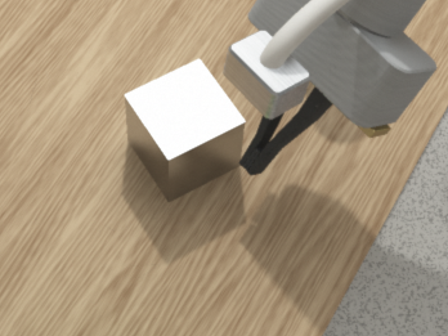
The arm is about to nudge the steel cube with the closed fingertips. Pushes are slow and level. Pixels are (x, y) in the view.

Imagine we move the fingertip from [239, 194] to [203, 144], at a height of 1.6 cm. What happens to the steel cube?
It slides, and turns counterclockwise by about 30° (seen from above).
